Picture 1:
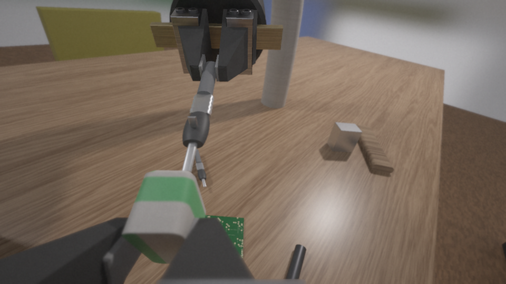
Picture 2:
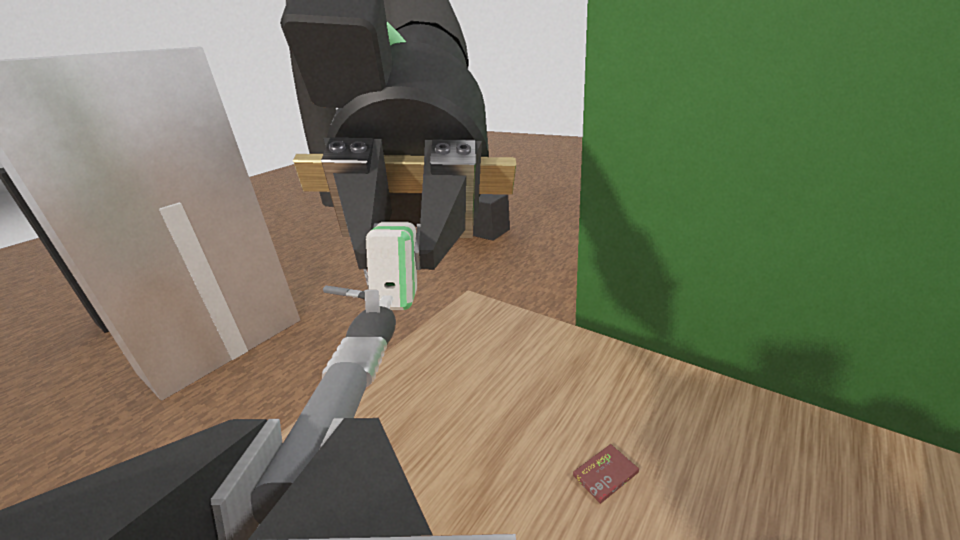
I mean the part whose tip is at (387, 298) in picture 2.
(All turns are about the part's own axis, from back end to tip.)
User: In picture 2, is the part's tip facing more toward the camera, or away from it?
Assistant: Away
